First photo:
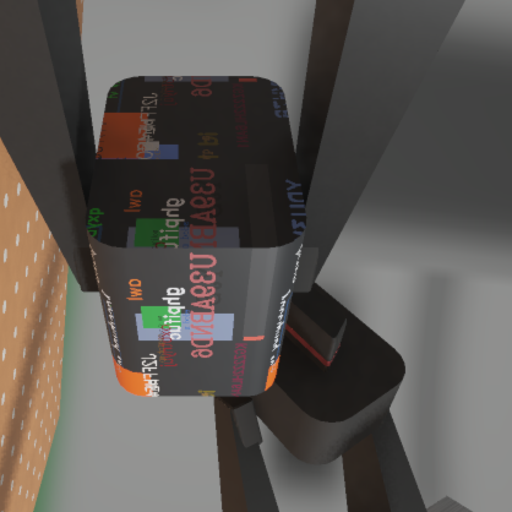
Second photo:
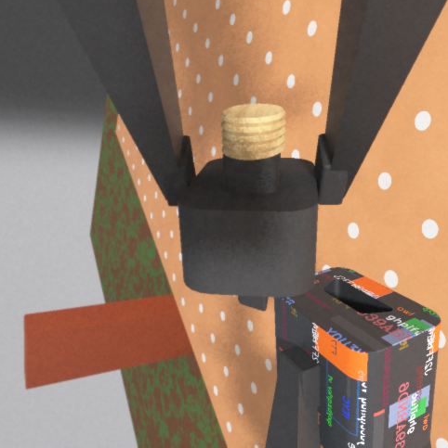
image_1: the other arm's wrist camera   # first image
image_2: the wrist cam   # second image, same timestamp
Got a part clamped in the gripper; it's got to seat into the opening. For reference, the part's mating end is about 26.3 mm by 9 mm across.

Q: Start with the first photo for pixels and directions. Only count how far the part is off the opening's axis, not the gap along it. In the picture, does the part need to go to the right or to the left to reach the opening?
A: It needs to go to the left.
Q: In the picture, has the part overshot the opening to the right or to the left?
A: It has overshot to the right.
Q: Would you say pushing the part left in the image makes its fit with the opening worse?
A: No
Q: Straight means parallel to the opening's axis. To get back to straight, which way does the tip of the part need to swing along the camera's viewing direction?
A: Toward the camera
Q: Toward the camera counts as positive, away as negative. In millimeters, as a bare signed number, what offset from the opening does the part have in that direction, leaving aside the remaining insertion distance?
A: -12.2
